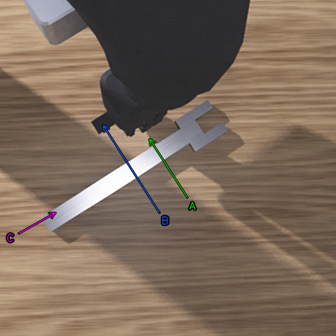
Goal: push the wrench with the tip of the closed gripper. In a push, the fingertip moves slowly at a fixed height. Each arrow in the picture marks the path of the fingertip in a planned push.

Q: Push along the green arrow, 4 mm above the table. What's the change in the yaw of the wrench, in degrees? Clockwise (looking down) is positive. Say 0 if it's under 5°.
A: -17
